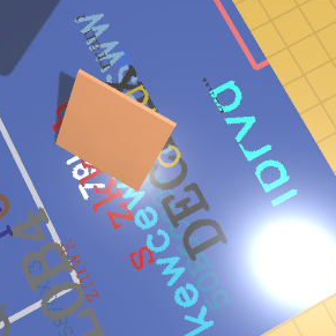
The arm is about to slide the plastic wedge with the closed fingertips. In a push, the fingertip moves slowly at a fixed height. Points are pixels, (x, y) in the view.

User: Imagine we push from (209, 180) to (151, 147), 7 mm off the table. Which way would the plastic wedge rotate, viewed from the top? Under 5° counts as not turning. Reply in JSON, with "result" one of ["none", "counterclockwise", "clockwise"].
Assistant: {"result": "none"}
